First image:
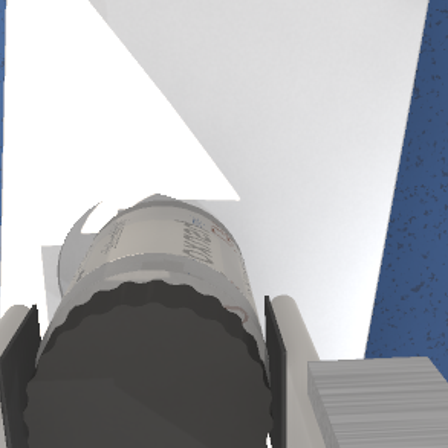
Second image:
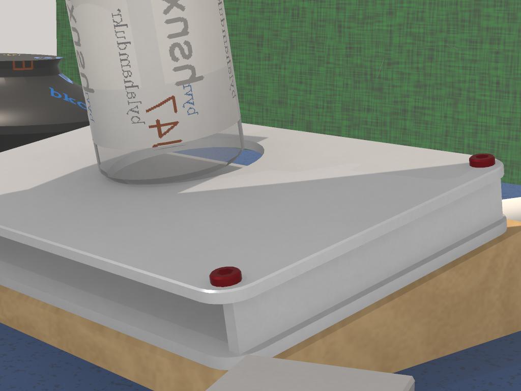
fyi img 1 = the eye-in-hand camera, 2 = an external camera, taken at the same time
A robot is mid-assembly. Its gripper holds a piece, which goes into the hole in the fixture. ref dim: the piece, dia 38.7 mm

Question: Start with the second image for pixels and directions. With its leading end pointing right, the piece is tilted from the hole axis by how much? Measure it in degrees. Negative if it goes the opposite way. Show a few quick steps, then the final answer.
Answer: Leading end at (173, 163)
30 mm back along its center line: (153, 51)
If it were straight, that would be at (156, 50)
The difference has a component of 2.6 px left
At about 3.94 px/mm, that's 2.6 / 3.94 = 0.7 mm
Its back end leans asin(0.7 / 30) = 1° that way, so its leading end points right
=> 1
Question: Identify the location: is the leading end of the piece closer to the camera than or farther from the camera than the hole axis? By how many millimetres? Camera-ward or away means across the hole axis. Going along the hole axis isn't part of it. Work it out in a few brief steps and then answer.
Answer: The second image: leading end at (173, 163), hole at (186, 159)
The first image: leading end at (165, 277), hole at (144, 277)
Let g be the gap along the axis, d the offset away from the second image's camera, and s the offset to the right in the second image
s ≈ -3.7 mm
In the second image it looks -0.4 mm out along the axis: 0.97 g + 0.26 d = -0.4
In the first image it looks -1.3 mm out along the axis: 0.27 g + 0.86 d - 0.43 s = -1.3
Solving: g = 0.5 mm, d = -3.5 mm
=> closer, 3.5 mm
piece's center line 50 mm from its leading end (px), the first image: (157, 352)
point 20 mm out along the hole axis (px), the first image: (137, 301)
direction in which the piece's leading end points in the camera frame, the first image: [-0.09, -0.34, 0.94]
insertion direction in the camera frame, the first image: [-0.07, -0.33, 0.94]
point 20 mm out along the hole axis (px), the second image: (176, 86)
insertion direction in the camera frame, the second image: [0.12, 0.95, 0.30]
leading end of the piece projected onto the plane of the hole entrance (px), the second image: (173, 165)
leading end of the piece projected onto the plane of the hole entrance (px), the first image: (165, 277)
